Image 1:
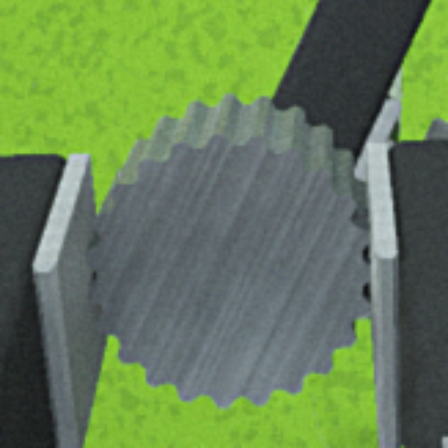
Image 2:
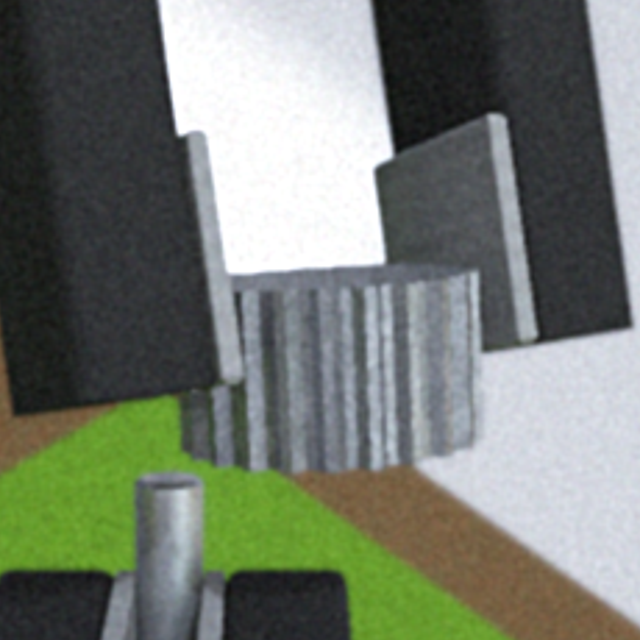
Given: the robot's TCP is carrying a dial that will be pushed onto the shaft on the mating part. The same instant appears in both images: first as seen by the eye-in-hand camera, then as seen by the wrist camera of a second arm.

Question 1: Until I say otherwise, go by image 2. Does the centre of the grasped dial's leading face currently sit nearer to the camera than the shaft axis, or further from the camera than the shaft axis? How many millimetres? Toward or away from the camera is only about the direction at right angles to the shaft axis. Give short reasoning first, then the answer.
Image 2: leading end at (331, 440), shaft at (168, 477)
Image 1: leading end at (240, 220), shaft at (357, 294)
Let g be the gap along the axis, d the offset away from image 2's camera, and s the offset to the right in image 2
s ≈ 13.6 mm
In image 2 it looks 2.8 mm out along the axis: 0.98 g + 0.19 d - 0.01 s = 2.8
In image 1 it looks -5.7 mm out along the axis: 0.39 g + 0.87 d - 0.29 s = -5.7
Solving: g = 3.7 mm, d = -3.7 mm
Answer: 3.7 mm nearer
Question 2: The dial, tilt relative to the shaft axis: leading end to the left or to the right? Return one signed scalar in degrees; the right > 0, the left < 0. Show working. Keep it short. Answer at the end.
Leading end at (331, 440)
10 mm back along its center line: (326, 319)
If it were straight, that would be at (332, 318)
The difference has a component of 6.2 px to the left
At about 12.32 px/mm, that's 6.2 / 12.32 = 0.5 mm
Its back end leans asin(0.5 / 10) = 3° that way, so its leading end points to the right
Answer: 3
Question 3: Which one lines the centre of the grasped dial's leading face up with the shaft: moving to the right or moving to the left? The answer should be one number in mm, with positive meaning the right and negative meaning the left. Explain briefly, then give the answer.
Leading end at (331, 440), shaft at (168, 477)
Gap along the axis ≈ 3.7 mm
Pushed straight on, it lands at (331, 485)
Its miss has a component of 162.9 px to the right
Scale that way ≈ 11.94 px/mm
Offset = 162.9 / 11.94 = 13.6 mm
Answer: -13.6
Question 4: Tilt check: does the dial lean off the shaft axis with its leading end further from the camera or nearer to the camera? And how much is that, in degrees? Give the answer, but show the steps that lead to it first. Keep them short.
If it were straight, the dial would be seen about 81° from end-on
It's seen about 79° from end-on
Its back end leans 81 - 79 = 2° nearer to the camera, so its leading end points further from the camera
Answer: 2° further
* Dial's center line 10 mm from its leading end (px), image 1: (233, 259)
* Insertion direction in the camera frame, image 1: [0.04, -0.20, 0.98]
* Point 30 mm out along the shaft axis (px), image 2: (164, 117)
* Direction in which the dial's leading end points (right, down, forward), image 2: [0.05, 0.98, 0.18]
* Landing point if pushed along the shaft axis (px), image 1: (245, 206)
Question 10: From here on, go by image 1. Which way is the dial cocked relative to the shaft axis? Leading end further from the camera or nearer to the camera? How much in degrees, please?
1° further
